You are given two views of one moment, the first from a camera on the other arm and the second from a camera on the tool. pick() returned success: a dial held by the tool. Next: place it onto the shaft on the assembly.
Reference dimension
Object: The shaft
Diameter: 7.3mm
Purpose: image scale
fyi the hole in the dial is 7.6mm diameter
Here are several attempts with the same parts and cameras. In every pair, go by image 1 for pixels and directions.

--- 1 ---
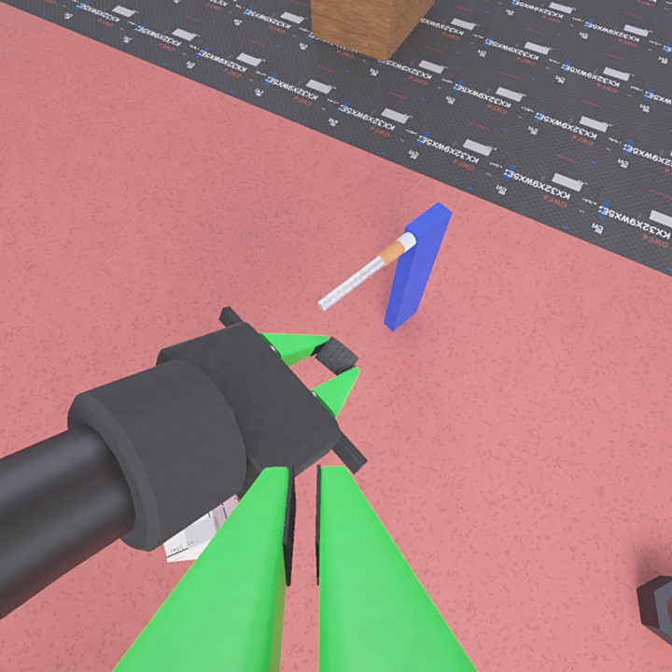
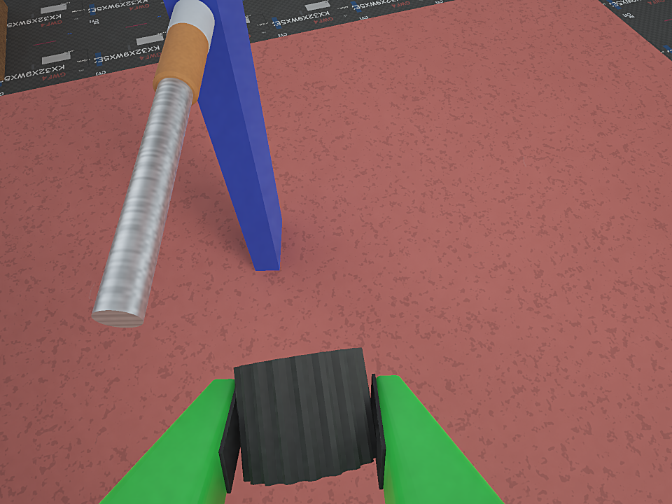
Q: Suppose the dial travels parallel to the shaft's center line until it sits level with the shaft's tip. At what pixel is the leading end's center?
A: (349, 344)

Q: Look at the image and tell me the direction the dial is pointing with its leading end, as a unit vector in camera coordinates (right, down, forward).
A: [0.63, -0.77, 0.08]

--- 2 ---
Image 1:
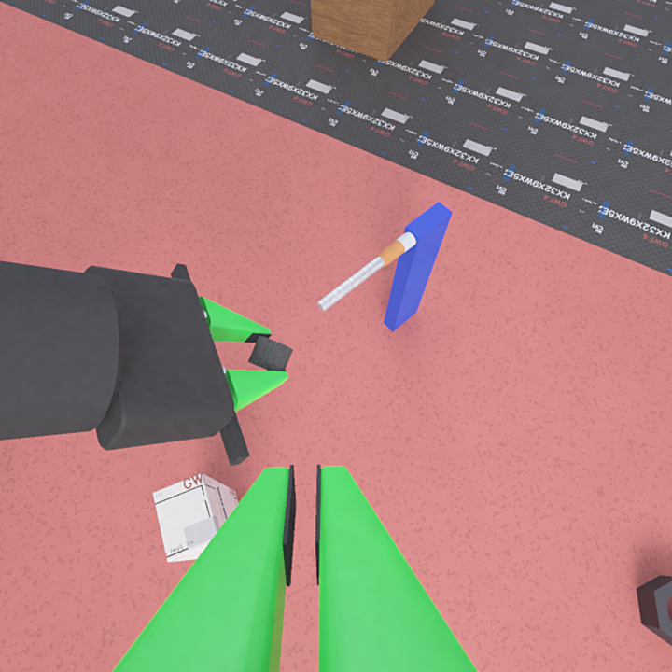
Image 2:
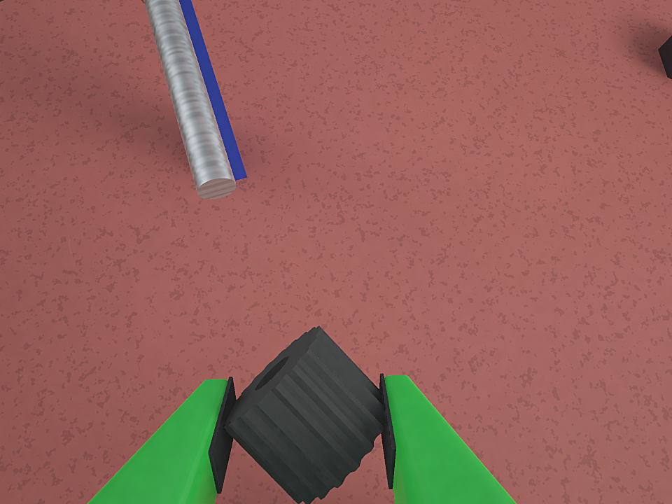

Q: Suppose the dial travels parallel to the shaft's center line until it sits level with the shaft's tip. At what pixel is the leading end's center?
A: (320, 308)

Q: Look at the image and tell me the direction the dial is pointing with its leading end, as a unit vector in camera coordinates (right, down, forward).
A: [0.37, -0.92, 0.14]

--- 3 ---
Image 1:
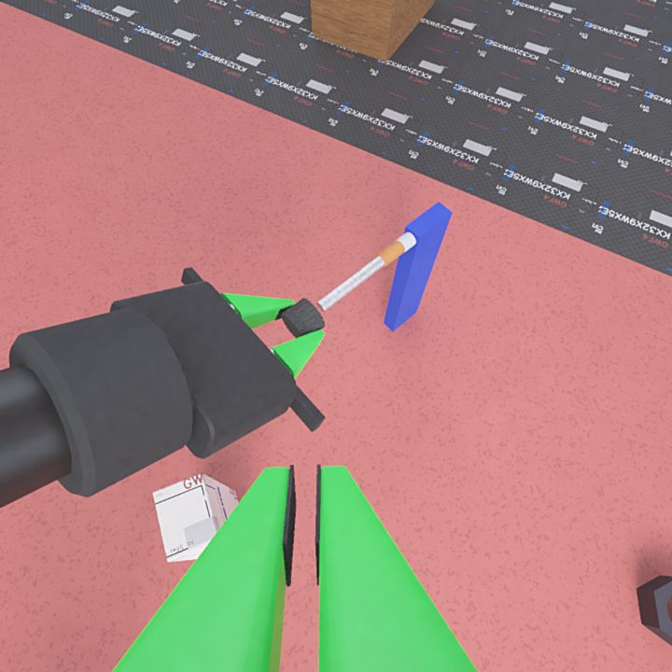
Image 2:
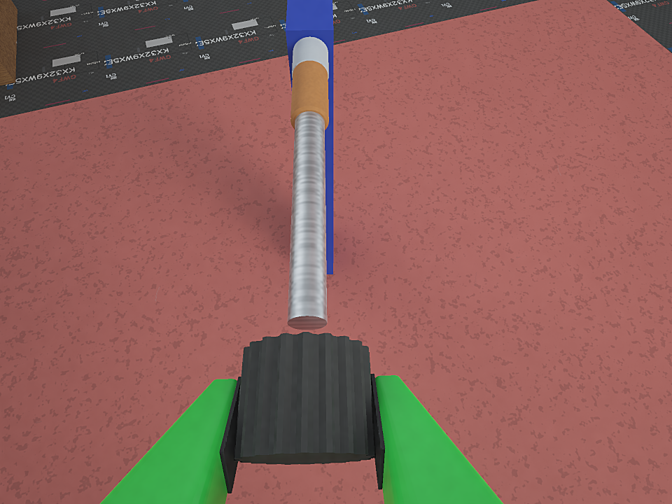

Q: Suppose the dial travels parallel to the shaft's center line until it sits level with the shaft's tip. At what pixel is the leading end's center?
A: (320, 307)

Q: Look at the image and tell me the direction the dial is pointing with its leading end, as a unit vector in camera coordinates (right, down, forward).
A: [0.75, -0.60, 0.29]

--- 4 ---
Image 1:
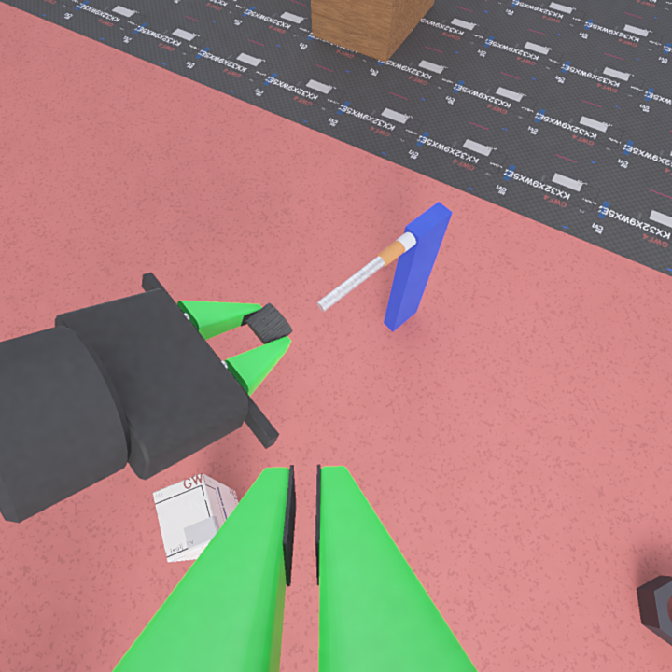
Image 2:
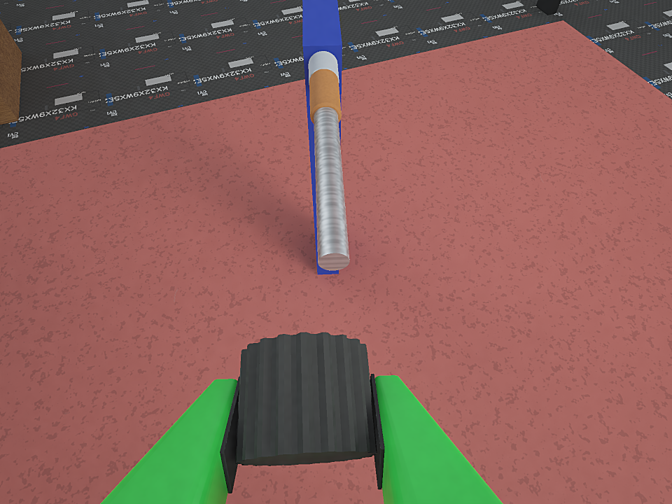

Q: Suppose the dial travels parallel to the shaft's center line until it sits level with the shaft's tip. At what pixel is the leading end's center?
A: (313, 292)

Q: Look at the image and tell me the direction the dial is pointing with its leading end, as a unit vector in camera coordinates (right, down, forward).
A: [0.74, -0.64, 0.22]

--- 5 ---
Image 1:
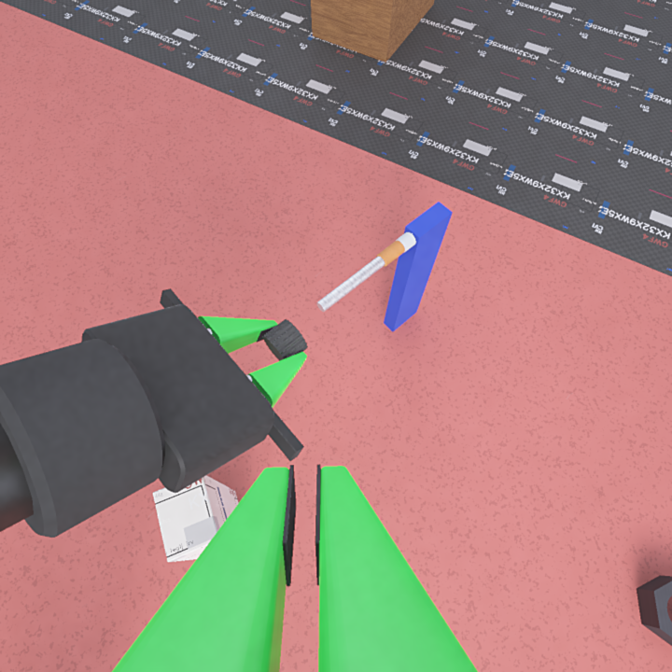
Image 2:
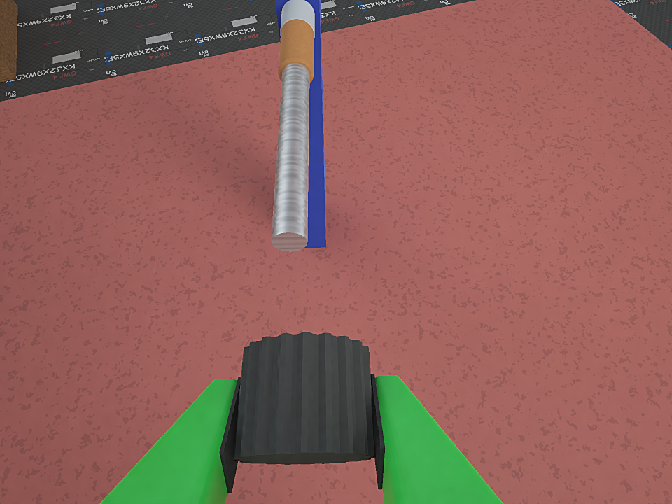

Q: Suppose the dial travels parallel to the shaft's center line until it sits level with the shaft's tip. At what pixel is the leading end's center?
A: (324, 311)

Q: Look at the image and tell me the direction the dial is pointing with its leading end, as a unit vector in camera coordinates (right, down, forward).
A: [0.75, -0.60, 0.29]

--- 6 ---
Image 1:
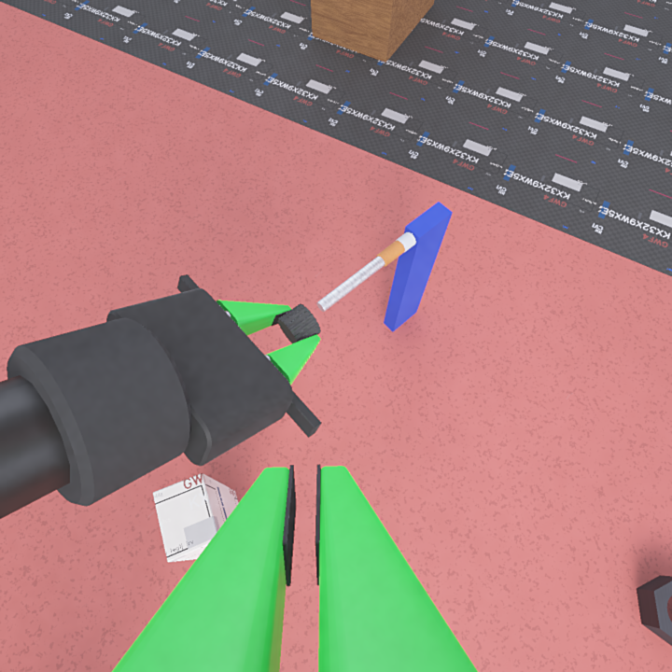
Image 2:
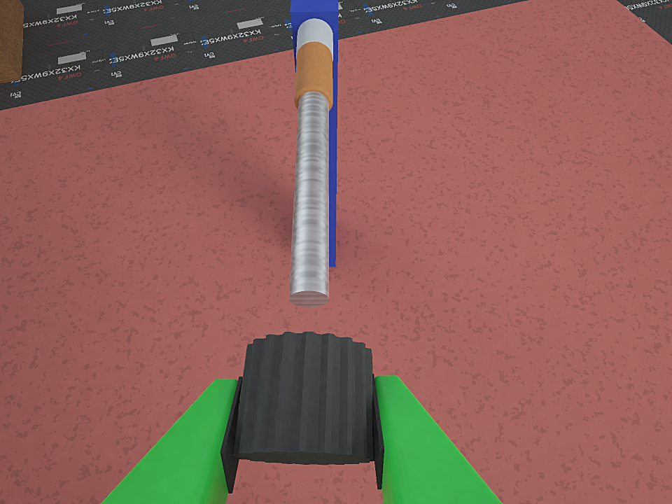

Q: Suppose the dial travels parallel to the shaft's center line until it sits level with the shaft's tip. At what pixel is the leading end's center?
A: (320, 309)

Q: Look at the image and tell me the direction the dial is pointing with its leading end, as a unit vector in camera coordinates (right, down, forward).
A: [0.77, -0.57, 0.28]
